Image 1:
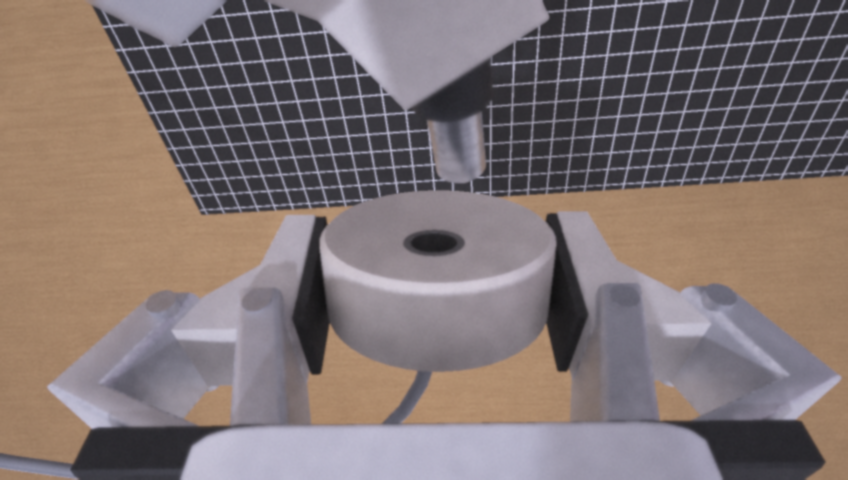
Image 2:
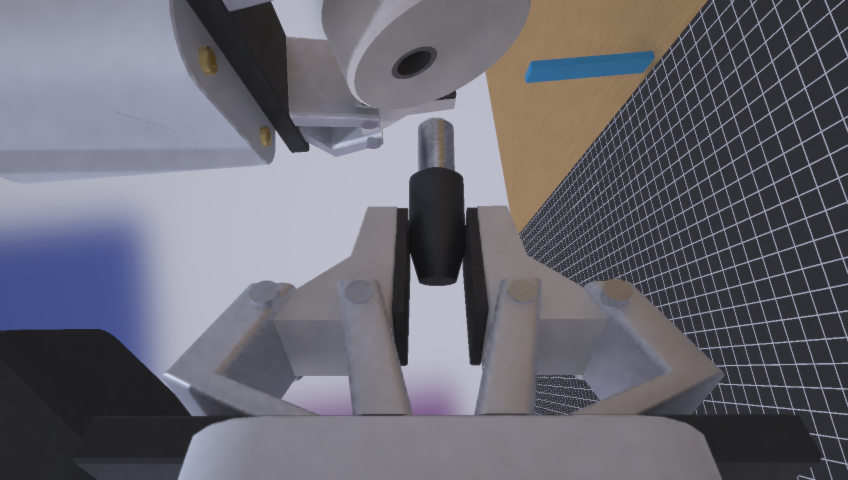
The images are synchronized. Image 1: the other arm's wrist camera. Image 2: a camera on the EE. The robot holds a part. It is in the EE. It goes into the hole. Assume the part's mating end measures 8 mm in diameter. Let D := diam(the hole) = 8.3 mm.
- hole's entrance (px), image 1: (433, 242)
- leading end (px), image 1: (461, 171)
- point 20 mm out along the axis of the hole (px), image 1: (433, 128)
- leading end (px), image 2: (435, 124)
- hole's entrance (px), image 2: (414, 63)
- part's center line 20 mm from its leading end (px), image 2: (436, 206)
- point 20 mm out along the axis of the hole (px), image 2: (452, 142)
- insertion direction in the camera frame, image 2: [-0.41, -0.90, 0.16]
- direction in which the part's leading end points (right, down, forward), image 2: [0.00, -0.94, 0.33]
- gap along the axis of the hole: 13.1 mm
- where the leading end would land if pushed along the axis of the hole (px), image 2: (412, 75)
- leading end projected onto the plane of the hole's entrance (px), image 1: (460, 243)
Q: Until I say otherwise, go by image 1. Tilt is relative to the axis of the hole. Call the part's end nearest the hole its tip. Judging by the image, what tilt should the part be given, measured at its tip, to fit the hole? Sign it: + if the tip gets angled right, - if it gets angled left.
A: -7°
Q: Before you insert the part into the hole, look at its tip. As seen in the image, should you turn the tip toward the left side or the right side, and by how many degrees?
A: The left side, 7 degrees
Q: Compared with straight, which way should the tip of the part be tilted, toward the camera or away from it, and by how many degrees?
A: Toward the camera, 24°
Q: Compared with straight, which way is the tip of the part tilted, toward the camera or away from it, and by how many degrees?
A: Away from the camera, 24°
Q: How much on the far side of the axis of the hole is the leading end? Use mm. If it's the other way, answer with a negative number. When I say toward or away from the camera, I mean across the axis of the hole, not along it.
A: -0.3
